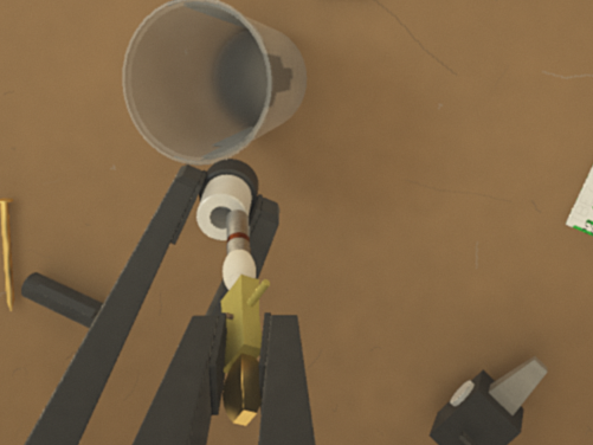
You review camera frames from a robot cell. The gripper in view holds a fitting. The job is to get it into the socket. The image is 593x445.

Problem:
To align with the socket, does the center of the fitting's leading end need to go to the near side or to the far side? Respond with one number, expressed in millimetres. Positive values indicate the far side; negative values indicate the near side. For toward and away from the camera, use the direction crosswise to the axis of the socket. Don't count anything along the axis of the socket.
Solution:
1.6
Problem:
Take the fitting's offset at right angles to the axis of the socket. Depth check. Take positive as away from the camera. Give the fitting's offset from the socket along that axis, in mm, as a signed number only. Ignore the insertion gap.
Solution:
-1.6
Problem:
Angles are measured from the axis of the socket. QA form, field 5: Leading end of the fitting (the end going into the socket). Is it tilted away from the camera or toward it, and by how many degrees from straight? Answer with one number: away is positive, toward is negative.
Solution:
-16.4°
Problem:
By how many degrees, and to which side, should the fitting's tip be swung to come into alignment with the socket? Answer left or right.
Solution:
10.5 degrees, right
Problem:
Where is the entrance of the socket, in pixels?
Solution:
(221, 217)
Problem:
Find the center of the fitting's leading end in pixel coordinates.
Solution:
(237, 217)
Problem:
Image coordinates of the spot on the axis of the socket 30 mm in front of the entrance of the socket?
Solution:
(206, 273)
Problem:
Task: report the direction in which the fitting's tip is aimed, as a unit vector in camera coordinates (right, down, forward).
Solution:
[-0.12, -0.59, 0.80]
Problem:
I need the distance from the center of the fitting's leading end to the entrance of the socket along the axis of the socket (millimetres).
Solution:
1.1 mm
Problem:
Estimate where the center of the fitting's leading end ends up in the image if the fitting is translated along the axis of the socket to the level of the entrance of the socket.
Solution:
(237, 215)
